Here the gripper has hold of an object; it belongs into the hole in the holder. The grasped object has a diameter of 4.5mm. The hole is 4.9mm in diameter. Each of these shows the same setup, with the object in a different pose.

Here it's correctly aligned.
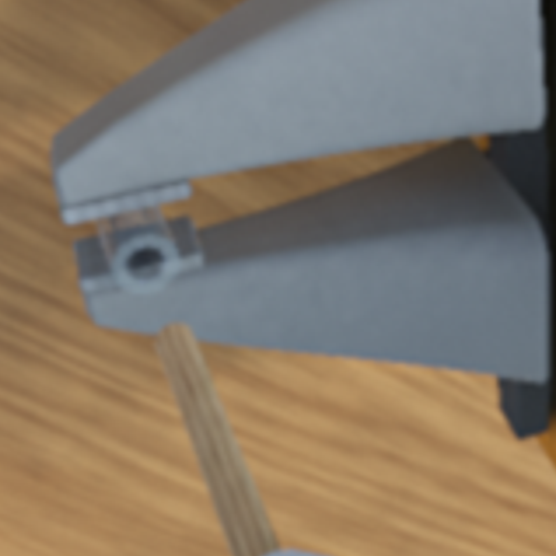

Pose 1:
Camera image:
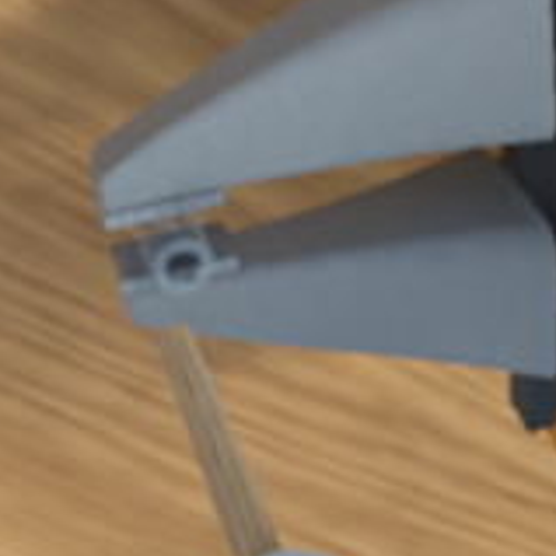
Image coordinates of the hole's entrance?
(183, 267)
